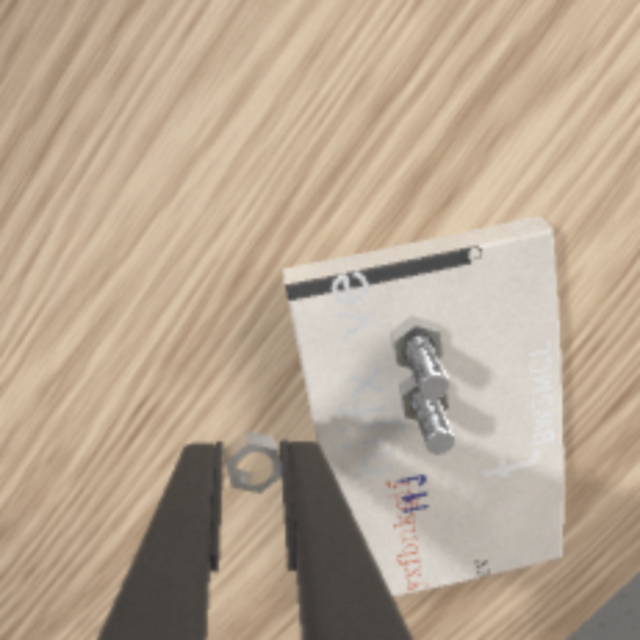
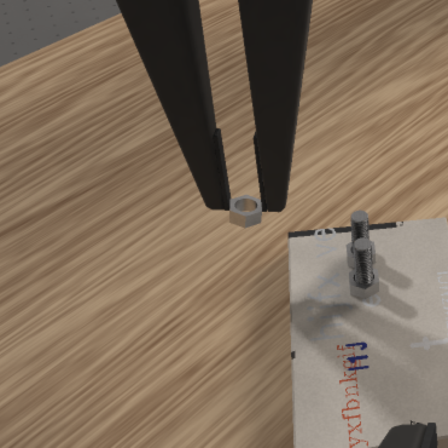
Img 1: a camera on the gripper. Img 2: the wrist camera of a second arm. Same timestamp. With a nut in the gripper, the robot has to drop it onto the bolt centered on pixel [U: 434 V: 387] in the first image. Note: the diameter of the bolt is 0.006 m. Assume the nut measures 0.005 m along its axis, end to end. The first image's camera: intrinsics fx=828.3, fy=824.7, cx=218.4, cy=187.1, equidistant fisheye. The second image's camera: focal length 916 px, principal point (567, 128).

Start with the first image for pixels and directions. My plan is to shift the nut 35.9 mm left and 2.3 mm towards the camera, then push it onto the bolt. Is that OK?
No. That move goes the wrong way. Tilt the nut's tail end 9° left and 4° away from the camera, pivoting on its leading end. Move the nut 35.9 mm right and 2.3 mm towards the camera. Then guide it straight on.
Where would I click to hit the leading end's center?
(250, 455)
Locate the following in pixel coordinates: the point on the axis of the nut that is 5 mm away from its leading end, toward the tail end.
(254, 468)
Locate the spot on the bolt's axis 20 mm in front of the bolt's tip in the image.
(458, 446)
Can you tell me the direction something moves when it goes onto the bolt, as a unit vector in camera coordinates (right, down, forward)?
[0.03, -0.28, 0.96]
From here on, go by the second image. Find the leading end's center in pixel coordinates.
(245, 217)
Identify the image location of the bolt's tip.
(359, 215)
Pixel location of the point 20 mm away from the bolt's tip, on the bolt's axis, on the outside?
(357, 170)
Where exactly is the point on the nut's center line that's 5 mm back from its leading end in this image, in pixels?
(246, 205)
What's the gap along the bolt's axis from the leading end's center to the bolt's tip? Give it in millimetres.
6.4 mm
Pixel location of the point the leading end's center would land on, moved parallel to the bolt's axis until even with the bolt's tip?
(247, 232)
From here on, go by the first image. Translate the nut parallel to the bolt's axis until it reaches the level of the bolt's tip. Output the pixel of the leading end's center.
(250, 436)
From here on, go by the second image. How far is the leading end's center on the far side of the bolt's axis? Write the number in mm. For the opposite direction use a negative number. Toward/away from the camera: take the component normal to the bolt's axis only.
-1.9
